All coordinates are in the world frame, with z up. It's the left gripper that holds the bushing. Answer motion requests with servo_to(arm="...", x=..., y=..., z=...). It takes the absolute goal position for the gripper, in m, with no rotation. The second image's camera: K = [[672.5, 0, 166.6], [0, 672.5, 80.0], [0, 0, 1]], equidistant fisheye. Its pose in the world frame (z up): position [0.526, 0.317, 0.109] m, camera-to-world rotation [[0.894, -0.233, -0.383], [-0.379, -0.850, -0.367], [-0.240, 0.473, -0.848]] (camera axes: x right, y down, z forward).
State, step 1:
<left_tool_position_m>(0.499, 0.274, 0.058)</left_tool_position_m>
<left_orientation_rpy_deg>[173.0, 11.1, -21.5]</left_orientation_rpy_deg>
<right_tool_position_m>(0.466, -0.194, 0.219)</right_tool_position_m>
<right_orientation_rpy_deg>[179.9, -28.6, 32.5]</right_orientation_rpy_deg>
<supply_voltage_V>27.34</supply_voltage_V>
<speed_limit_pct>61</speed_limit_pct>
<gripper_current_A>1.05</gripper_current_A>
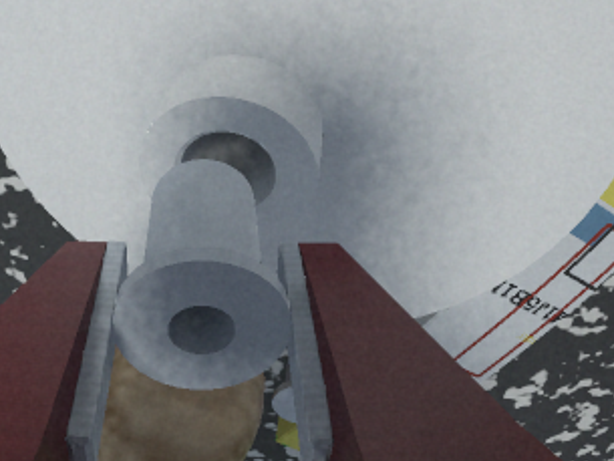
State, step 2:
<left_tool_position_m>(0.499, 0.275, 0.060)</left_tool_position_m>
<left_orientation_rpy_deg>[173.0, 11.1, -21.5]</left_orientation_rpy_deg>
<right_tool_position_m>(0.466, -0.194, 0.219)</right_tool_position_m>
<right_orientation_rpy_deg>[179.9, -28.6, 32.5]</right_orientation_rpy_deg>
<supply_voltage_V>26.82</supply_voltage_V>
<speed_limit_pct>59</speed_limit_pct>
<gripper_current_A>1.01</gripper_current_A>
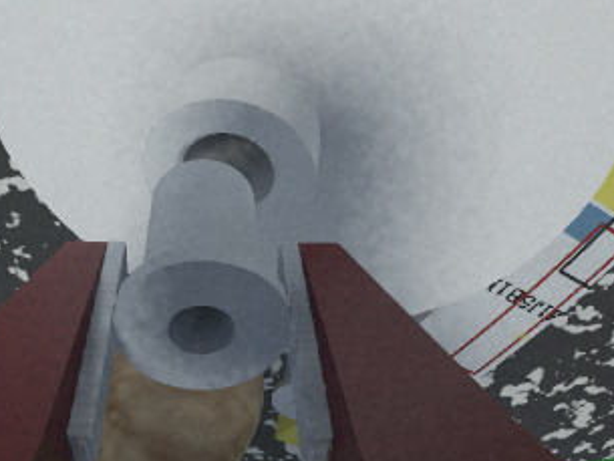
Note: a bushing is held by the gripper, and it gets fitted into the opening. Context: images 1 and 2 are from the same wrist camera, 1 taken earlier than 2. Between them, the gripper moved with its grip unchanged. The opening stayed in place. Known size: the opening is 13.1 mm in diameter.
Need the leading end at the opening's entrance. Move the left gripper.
servo_to(arm="left", x=0.497, y=0.269, z=0.045)
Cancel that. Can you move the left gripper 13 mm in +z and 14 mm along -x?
servo_to(arm="left", x=0.485, y=0.275, z=0.073)
